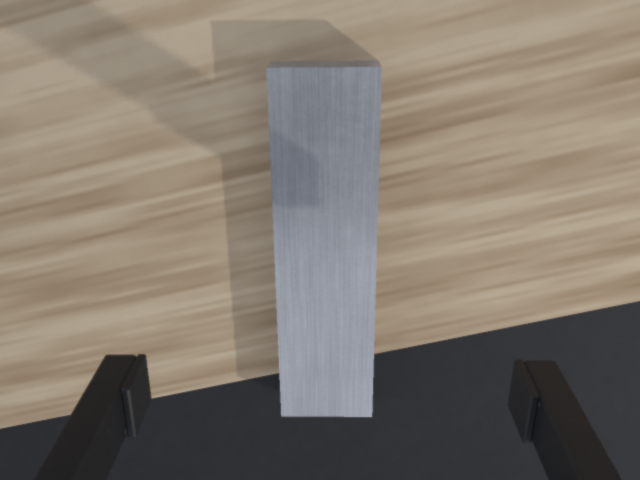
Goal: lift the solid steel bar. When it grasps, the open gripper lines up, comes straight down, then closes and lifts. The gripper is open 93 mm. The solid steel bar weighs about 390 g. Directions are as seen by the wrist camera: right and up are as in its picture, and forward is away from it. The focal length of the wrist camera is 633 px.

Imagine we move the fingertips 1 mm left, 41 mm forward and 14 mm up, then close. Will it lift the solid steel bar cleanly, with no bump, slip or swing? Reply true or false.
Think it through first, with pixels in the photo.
Open fingertips: (179, 305) and (468, 309)
Their height above the table: 16 mm
Way in: clear.
Between the pads: nothing. They close 3 mm short of it.
Answer: false

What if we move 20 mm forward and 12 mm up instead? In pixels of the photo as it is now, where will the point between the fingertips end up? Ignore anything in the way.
(328, 323)

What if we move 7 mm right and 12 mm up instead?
(355, 330)
